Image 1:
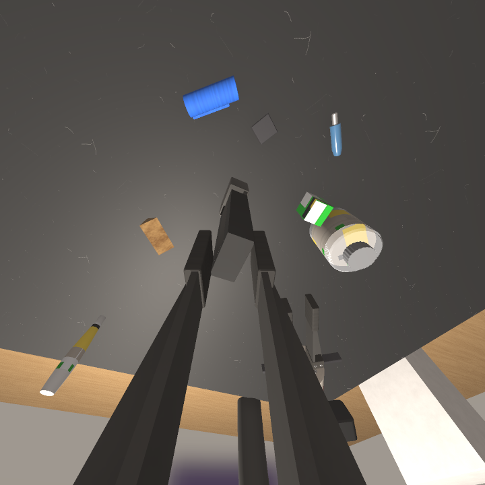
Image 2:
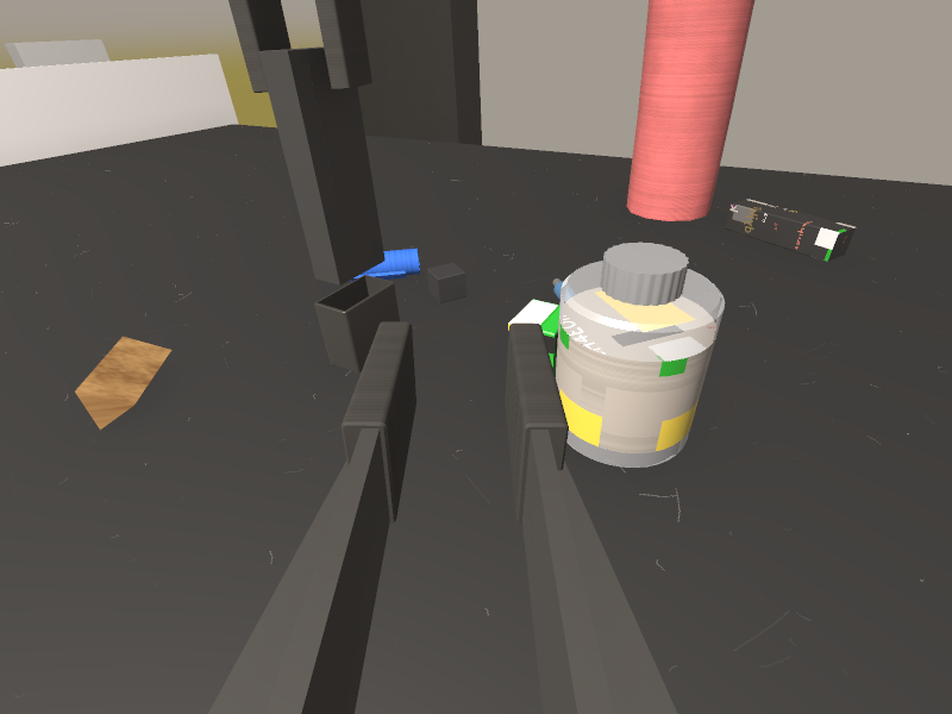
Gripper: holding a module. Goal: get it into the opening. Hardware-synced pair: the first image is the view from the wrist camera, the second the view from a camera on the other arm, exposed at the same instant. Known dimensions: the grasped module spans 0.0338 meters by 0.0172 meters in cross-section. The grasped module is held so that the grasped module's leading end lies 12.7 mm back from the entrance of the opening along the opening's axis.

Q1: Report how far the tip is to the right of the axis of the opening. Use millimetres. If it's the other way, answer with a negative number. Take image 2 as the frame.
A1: 0.4
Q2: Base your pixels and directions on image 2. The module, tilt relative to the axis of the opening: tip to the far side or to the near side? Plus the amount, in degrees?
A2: 0°
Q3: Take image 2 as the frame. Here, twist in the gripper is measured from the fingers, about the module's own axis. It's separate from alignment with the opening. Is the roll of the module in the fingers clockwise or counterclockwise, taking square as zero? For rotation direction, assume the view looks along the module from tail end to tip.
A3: Clockwise
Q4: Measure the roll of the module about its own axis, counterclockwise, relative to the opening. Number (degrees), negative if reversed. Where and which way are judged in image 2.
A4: 0
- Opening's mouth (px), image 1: [233, 203]
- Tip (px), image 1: [233, 206]
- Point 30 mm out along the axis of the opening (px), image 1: [233, 213]
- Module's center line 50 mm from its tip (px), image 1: [232, 226]
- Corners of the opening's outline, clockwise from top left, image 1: [231, 185], [248, 192], [235, 220], [220, 214]
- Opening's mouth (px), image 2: [355, 292]
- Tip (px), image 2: [351, 269]
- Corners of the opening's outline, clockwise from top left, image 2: [317, 302], [364, 275], [391, 282], [344, 310]
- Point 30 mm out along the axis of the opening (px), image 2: [344, 238]
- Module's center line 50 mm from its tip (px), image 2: [331, 169]
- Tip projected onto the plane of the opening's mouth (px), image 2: [356, 291]
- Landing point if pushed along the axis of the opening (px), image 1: [233, 203]
